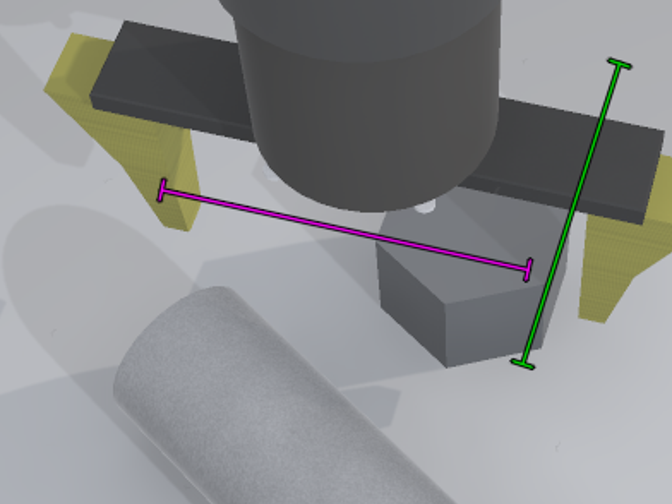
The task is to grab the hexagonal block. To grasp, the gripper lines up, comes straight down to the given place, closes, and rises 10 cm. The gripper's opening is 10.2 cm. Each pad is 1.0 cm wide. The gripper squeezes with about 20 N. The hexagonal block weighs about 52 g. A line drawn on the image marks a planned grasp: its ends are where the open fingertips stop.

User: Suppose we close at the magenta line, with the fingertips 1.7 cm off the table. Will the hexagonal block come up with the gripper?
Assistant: No
